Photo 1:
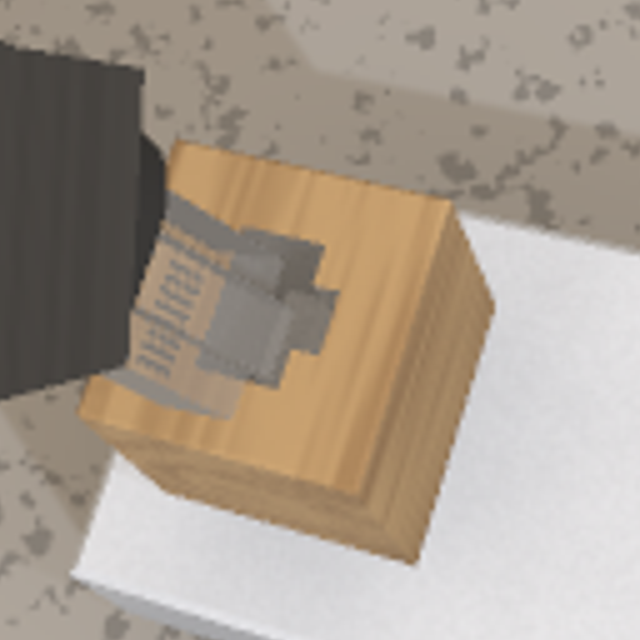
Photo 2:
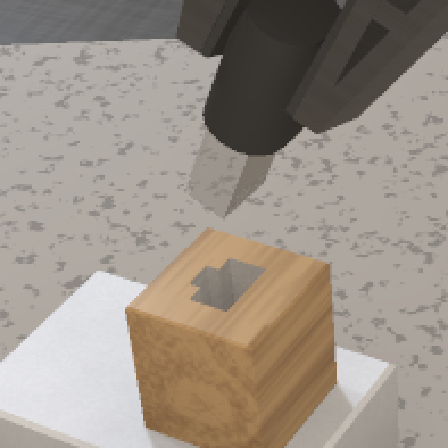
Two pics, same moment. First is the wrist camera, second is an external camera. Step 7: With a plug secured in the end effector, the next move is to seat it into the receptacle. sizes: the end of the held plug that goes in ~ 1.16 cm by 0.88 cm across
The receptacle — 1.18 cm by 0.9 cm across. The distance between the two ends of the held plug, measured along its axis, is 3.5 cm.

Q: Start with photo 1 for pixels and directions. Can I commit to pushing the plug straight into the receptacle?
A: Not yet. Swing the plug's tail end 23 deg to the right and 5 deg toward the bottom of the picture, pivoting on its lower end. Move the plug 1 mm to the left and 7 mm toward the top of the picture. Then slide it straight in.
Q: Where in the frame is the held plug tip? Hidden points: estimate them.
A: (225, 335)
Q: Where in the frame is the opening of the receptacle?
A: (260, 306)
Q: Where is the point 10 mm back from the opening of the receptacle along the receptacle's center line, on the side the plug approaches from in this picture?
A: (226, 261)
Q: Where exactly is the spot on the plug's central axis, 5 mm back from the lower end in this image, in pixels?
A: (179, 309)
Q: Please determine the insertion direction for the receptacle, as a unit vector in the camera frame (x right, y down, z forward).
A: [0.29, 0.37, 0.88]
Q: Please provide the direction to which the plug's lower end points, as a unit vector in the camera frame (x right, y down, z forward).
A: [0.63, 0.38, 0.67]
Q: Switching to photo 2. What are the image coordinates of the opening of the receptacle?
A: (228, 284)
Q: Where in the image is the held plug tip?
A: (226, 190)
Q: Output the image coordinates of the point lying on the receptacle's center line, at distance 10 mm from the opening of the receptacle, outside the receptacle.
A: (222, 231)
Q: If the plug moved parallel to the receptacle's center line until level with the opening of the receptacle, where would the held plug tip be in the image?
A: (233, 258)
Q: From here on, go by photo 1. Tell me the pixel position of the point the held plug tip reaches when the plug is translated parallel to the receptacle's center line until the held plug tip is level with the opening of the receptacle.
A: (269, 389)
